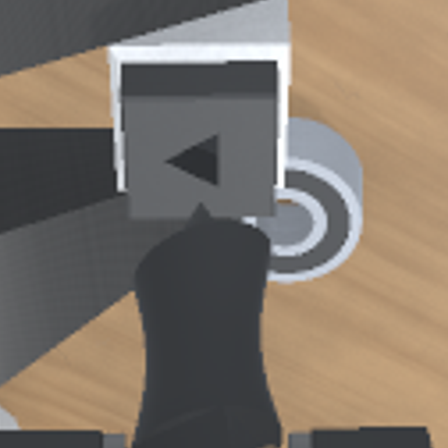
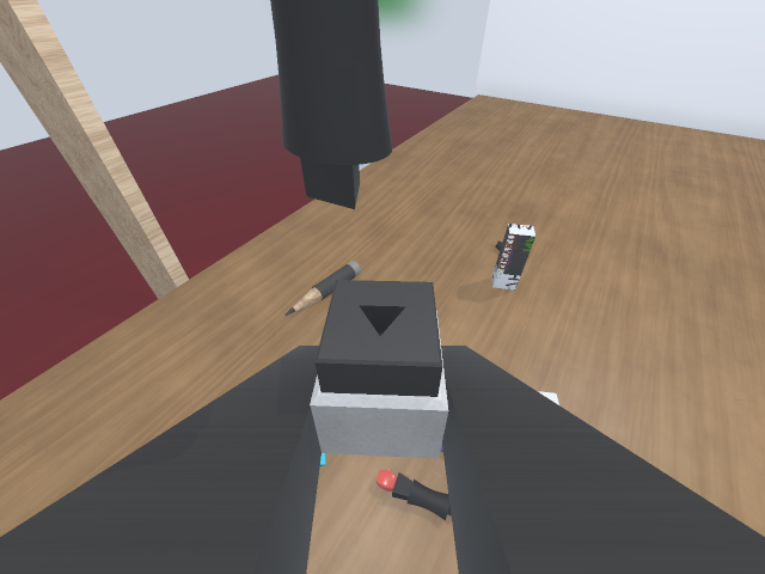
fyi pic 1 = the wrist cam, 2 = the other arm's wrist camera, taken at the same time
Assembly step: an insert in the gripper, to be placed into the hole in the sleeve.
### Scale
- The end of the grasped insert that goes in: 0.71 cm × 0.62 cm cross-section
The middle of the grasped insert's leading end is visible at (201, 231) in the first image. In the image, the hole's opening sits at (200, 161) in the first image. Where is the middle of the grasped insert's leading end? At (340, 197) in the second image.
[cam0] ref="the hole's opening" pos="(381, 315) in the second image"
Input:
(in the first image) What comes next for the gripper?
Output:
Roll the insert 32 deg clockwise, as seen from its back end. Shift the insert 4.7 mm away from the camera. Then guide it straight in.
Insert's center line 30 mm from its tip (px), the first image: (203, 434)
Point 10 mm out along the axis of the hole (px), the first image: (200, 214)
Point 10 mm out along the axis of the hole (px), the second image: (380, 261)
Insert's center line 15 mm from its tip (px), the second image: (326, 39)
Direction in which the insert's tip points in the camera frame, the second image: [0.01, 0.78, 0.62]
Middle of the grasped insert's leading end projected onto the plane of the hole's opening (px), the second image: (351, 314)
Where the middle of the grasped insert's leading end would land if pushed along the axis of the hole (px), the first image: (201, 126)
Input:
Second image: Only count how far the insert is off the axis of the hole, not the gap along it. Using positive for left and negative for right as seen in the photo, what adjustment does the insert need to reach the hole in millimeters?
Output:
-4.6 mm
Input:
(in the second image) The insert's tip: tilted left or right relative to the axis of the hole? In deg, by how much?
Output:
0 deg
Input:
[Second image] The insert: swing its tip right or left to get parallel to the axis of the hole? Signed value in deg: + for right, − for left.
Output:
0
